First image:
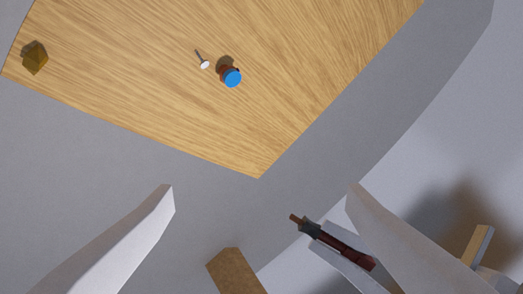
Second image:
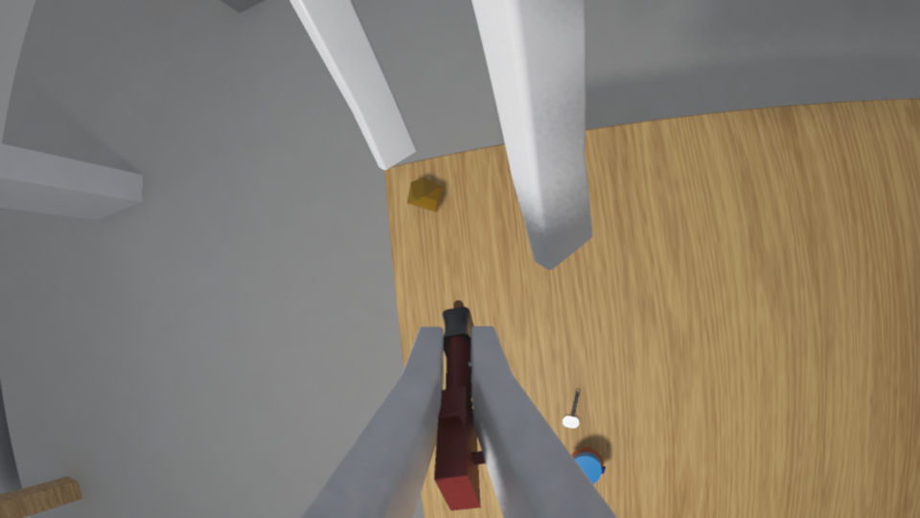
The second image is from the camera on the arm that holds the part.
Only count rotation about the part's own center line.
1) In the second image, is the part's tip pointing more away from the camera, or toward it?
Away

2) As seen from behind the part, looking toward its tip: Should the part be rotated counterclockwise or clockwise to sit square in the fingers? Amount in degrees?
Clockwise, 13°

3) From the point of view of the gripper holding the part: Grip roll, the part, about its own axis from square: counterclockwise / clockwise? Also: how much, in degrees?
Counterclockwise, 13°

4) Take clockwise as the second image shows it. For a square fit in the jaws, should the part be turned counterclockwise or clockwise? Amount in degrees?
Clockwise, 13°
